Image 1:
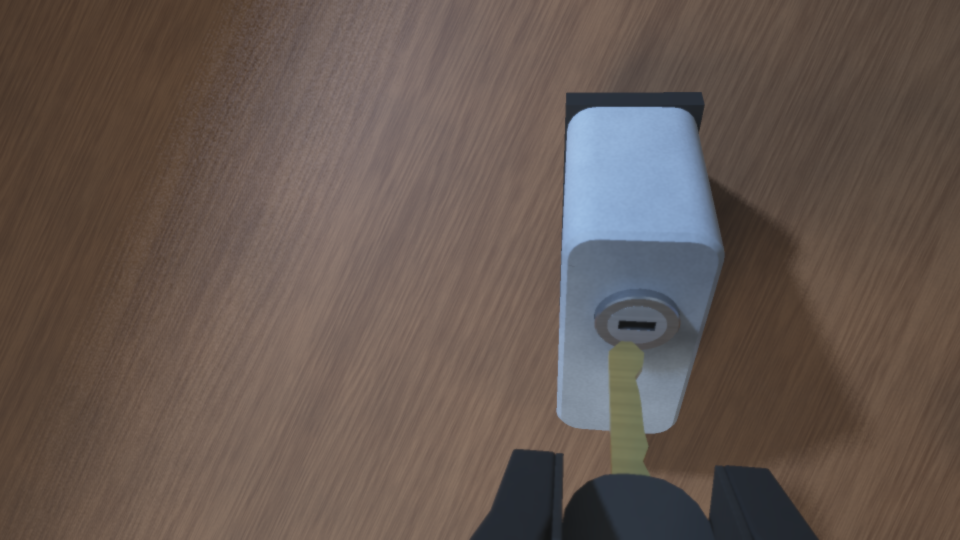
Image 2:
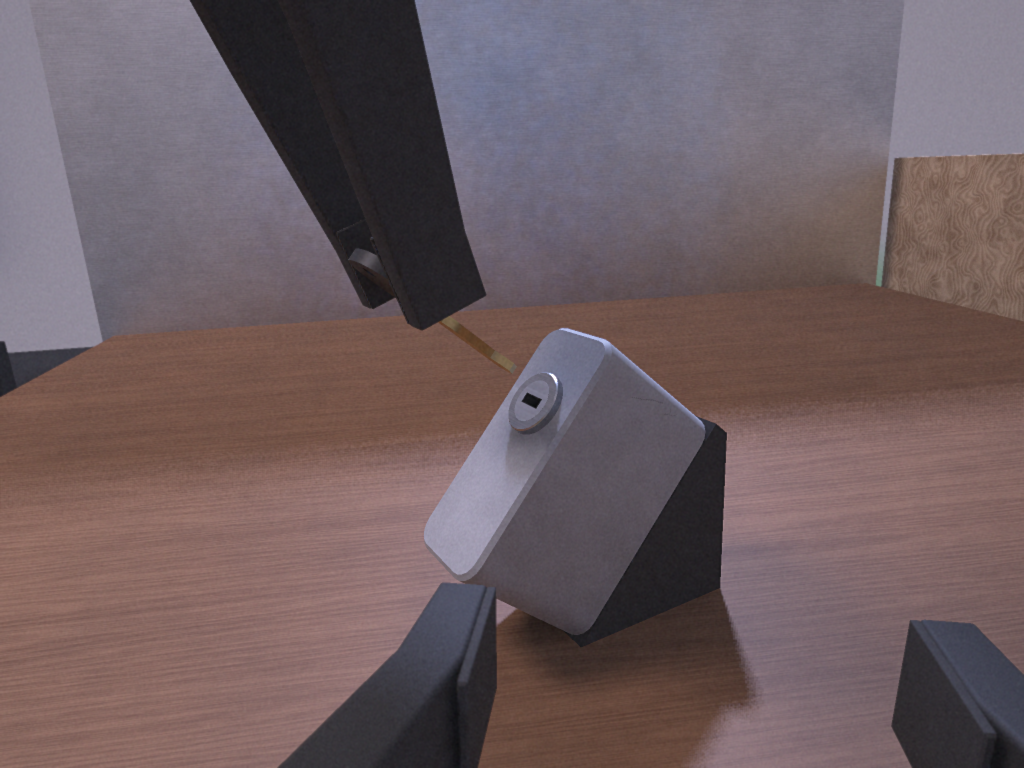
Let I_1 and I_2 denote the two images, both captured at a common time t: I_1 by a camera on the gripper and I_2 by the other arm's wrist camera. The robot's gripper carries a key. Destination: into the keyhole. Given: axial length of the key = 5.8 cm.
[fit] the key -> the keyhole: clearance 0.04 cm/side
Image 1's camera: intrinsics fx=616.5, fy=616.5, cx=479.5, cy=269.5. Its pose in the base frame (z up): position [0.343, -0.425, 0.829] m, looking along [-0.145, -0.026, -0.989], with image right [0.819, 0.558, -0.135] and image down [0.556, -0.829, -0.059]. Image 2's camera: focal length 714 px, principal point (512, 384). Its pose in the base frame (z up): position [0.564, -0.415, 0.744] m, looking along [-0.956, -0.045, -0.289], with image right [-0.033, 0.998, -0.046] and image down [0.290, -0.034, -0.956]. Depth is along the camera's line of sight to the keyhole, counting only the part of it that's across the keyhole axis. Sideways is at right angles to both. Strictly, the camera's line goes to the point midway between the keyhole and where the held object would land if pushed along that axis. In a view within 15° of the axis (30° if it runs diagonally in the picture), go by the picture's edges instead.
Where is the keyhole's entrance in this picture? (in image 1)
(636, 325)
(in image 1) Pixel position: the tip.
(626, 344)
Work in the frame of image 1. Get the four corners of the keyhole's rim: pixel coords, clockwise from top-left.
(618, 320), (656, 322), (654, 330), (617, 329)
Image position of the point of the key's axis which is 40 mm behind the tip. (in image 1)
(635, 521)
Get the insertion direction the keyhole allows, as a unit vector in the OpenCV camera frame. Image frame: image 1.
[0.12, -0.71, 0.69]
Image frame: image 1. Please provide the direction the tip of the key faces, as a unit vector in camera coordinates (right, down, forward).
[0.12, -0.71, 0.69]
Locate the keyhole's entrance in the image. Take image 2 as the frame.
(531, 400)
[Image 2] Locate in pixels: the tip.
(512, 369)
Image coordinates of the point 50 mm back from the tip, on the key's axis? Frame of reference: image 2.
(381, 272)
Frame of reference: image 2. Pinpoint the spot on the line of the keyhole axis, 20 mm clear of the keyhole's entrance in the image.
(484, 367)
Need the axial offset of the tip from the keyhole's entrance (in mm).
9.6 mm
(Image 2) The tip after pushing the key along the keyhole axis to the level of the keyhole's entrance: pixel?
(533, 385)
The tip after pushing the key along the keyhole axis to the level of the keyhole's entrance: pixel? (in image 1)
(624, 312)
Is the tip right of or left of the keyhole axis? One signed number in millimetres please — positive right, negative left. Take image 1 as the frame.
-2.7
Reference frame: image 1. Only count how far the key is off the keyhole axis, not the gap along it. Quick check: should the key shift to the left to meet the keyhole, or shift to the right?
It should shift to the right.
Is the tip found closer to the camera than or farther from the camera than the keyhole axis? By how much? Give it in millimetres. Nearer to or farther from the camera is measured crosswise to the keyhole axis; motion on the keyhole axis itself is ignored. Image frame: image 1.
Closer, 5.0 mm
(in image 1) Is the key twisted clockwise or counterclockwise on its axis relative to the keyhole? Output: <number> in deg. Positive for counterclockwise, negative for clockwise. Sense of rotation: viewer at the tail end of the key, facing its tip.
0
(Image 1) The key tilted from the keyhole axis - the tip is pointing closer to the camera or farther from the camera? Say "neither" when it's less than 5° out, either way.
neither
